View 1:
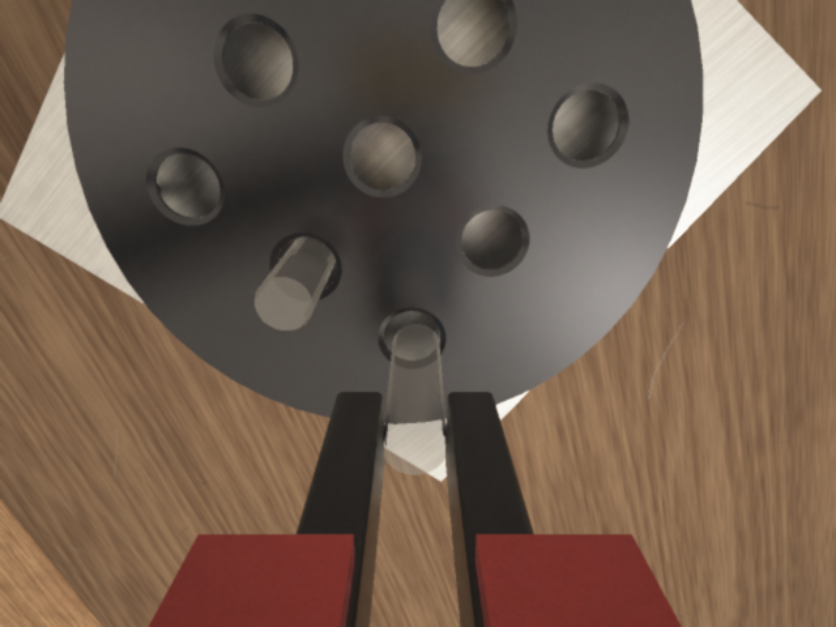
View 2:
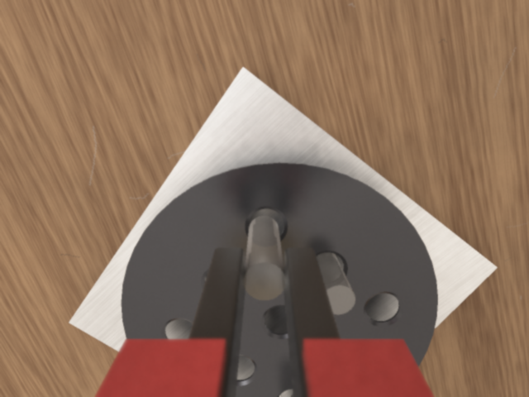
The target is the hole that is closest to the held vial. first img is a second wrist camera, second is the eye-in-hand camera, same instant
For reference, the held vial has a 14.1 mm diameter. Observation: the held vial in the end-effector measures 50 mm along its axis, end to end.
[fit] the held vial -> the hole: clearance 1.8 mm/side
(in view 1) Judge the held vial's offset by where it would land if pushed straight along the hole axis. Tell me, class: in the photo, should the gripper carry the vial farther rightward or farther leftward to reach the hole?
It should carry it farther leftward.
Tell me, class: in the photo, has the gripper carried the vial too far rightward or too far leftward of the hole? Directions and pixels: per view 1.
It has carried it too far rightward.
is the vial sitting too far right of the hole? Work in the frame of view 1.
yes
